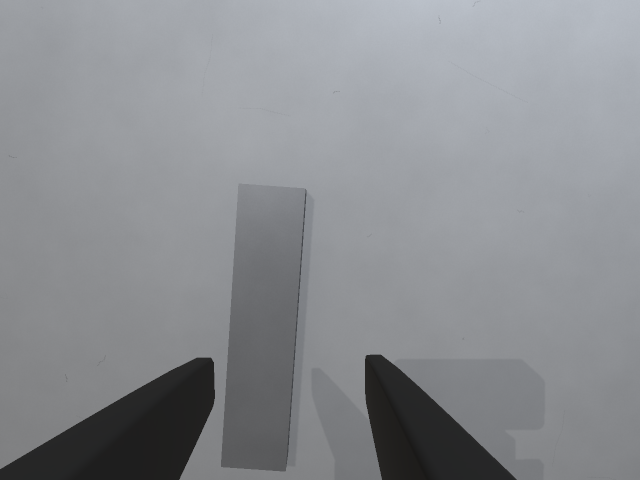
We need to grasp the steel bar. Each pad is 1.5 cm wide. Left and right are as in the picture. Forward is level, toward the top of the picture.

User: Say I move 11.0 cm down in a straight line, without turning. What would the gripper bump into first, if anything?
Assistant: The steel bar
